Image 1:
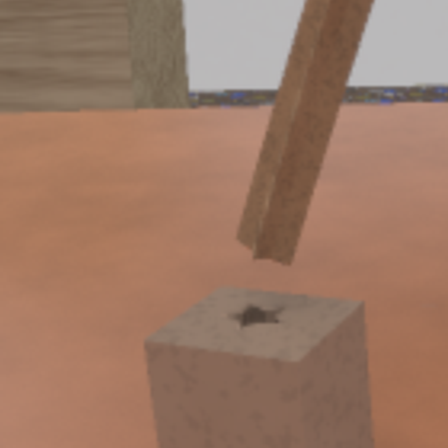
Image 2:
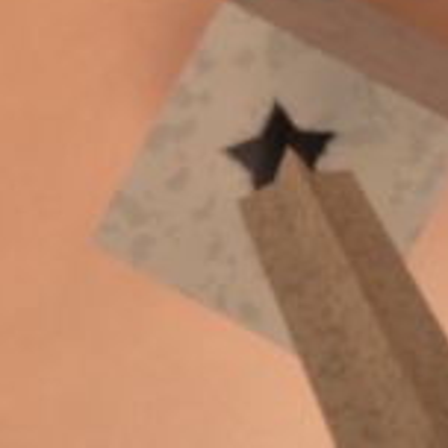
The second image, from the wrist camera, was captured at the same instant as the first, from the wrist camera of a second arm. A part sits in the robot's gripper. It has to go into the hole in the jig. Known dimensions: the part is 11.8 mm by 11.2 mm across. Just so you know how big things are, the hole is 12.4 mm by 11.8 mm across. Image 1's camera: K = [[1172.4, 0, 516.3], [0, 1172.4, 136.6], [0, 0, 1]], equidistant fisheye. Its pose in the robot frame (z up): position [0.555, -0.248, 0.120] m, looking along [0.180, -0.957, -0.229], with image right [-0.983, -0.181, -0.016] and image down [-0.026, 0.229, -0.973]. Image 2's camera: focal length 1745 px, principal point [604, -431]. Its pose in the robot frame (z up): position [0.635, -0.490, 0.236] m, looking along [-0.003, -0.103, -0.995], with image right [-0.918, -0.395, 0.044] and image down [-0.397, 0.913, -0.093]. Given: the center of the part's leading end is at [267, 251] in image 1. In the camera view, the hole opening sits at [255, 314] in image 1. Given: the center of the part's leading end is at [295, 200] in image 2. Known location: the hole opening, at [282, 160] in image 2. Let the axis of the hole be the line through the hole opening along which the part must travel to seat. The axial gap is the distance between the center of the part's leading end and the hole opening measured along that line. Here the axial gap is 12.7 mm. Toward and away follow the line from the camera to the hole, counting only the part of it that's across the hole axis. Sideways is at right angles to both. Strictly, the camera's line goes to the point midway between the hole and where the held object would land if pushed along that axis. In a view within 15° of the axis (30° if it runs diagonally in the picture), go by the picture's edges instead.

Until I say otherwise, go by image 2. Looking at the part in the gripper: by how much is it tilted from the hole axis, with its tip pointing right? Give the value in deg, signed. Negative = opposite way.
-21
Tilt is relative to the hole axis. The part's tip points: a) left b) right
a
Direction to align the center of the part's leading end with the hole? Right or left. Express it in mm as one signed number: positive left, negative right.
+3.3
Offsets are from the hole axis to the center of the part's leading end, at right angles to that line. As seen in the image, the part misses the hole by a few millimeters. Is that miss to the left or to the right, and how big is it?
To the right, 3.3 mm
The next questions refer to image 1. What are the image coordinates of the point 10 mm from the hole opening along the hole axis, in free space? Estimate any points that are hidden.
[251, 264]
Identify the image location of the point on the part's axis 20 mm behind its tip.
[295, 154]
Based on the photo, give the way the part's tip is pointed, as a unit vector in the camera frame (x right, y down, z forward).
[-0.33, 0.89, 0.30]
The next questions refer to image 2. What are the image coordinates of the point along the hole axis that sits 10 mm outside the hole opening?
[268, 184]
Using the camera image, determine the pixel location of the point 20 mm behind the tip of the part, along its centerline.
[339, 290]
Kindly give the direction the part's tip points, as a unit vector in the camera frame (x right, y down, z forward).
[-0.36, -0.07, 0.93]
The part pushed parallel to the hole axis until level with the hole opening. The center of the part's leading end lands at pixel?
[311, 169]
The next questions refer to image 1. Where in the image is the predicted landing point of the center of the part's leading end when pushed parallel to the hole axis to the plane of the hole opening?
[272, 315]
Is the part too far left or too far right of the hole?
right
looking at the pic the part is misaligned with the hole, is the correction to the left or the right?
to the left
